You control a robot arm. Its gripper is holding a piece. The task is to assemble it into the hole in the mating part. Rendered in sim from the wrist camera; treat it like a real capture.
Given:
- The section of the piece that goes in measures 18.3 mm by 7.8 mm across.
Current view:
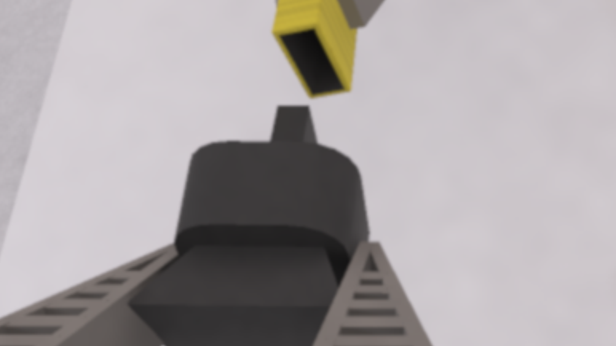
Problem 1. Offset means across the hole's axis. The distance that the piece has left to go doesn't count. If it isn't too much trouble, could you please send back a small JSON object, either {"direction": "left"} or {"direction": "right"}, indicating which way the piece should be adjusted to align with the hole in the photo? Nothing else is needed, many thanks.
{"direction": "right"}
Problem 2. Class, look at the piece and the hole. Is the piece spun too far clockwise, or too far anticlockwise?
clockwise
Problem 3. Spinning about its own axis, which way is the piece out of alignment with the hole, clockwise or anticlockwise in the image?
It's out clockwise.
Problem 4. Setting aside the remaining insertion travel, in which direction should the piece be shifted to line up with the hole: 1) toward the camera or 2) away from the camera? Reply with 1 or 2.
1
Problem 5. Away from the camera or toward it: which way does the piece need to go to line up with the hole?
toward
